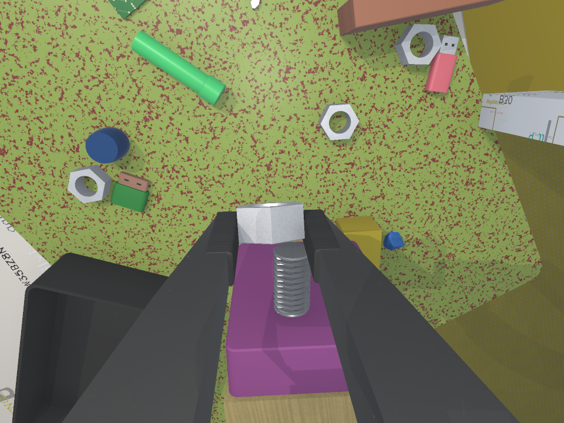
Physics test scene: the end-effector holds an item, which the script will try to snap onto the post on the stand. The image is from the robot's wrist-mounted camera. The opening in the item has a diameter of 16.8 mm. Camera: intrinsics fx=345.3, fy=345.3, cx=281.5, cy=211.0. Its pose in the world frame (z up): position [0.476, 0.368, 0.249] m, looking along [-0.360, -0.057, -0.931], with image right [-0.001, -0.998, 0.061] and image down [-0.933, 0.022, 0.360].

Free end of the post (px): (292, 249)
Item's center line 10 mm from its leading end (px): (270, 213)
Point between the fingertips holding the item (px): (270, 224)
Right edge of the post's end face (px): (310, 249)
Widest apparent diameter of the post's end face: 36 px
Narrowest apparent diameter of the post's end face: 16 px
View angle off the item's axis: 80°
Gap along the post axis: 4.1 mm
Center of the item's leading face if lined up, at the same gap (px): (292, 240)
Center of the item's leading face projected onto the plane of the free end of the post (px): (271, 246)
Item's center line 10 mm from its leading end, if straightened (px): (271, 215)
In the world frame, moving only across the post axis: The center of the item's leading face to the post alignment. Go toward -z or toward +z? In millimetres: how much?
+z, 3.0 mm
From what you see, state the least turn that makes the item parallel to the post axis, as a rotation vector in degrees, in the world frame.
[0, -16, -2]
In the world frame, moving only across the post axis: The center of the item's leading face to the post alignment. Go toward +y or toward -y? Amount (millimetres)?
-y, 8.3 mm
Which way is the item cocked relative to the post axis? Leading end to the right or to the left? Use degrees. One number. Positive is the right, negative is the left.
3
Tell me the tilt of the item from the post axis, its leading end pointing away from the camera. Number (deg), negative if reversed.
-16
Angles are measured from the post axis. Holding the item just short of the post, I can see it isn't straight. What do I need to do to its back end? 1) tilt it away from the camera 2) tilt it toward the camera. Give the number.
2
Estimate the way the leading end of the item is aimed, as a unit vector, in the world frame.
[-0.96, -0.04, 0.28]
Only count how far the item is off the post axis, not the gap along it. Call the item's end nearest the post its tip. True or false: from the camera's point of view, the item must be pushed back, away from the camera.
False
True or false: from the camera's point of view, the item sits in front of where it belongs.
False
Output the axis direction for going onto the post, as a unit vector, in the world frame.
[-1.00, 0.00, 0.00]
